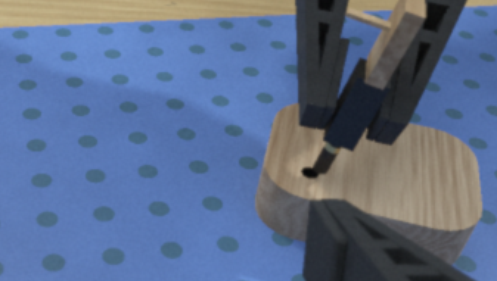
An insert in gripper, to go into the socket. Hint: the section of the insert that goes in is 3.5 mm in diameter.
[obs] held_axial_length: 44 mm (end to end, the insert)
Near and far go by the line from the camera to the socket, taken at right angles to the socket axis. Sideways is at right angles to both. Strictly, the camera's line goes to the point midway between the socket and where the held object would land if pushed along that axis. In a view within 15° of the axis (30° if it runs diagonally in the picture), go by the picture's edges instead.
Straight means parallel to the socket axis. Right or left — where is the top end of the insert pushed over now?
It is pushed over to the right.
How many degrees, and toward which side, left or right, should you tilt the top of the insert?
9.3 degrees, left
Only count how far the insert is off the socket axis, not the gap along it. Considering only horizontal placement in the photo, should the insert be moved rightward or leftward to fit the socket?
It should be moved leftward.
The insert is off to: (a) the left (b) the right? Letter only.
b
